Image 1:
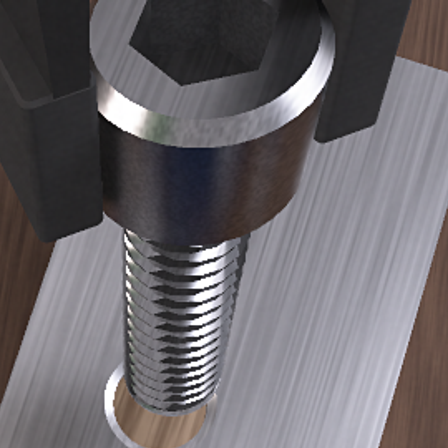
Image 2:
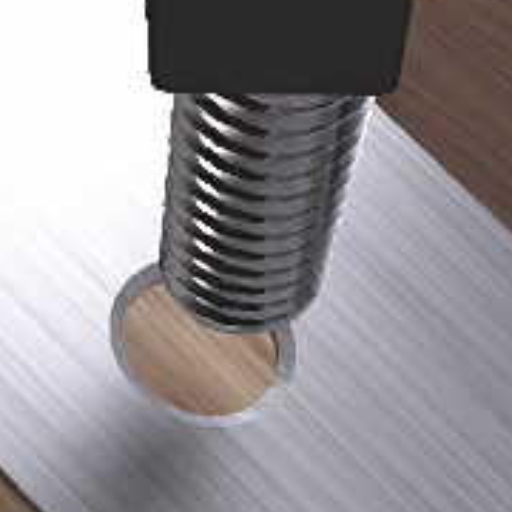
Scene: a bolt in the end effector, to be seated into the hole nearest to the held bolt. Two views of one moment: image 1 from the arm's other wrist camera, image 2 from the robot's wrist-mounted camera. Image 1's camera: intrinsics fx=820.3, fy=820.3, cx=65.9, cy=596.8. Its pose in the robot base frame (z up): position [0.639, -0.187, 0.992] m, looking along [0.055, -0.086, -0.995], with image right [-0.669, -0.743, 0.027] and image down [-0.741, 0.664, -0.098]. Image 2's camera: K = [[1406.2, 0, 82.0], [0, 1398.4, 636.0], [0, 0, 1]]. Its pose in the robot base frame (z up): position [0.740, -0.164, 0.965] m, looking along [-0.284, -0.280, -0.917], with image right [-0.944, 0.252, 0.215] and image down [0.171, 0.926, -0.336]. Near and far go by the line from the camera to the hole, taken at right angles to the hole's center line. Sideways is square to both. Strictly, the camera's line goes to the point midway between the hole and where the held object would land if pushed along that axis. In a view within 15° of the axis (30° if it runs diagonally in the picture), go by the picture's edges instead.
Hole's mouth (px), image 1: (160, 402)
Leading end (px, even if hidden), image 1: (172, 375)
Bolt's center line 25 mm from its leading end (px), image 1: (179, 296)
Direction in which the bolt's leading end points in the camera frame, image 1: [0.07, 0.29, 0.95]
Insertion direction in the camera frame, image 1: [-0.03, 0.10, 0.99]
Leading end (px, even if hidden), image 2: (241, 267)
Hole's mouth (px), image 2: (203, 339)
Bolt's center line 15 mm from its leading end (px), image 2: (255, 186)
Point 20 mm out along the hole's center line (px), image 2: (254, 248)
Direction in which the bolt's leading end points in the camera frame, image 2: [0.00, 0.34, 0.94]
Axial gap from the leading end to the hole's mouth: 16 mm
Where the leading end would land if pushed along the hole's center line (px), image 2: (202, 337)
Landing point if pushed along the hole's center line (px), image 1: (161, 401)
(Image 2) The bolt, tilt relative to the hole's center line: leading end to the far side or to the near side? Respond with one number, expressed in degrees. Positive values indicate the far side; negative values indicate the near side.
+6
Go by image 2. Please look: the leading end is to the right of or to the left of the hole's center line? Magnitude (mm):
0 mm
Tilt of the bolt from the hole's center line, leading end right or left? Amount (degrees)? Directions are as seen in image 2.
11° right
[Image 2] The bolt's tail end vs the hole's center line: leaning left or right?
Left
